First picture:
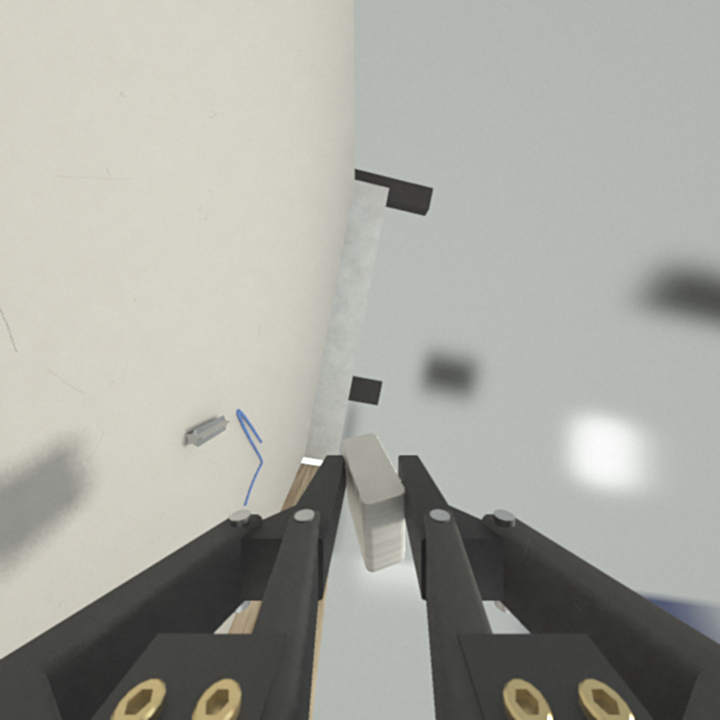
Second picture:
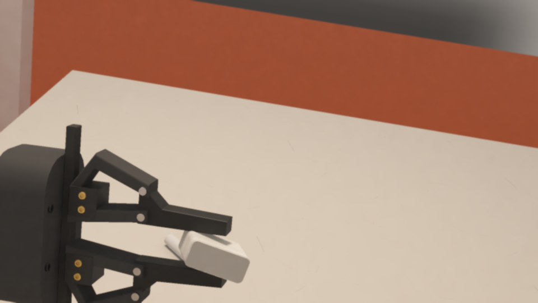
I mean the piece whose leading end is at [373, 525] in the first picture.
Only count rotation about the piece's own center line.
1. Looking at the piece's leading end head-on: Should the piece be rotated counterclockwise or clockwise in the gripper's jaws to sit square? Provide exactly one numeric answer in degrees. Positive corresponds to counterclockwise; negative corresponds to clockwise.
18

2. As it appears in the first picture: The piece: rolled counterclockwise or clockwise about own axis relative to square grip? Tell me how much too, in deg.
counterclockwise, 18°

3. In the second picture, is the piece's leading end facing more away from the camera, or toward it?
toward

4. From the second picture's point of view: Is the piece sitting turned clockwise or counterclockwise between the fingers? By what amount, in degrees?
clockwise, 18°

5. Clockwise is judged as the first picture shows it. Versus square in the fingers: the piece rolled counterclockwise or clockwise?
counterclockwise
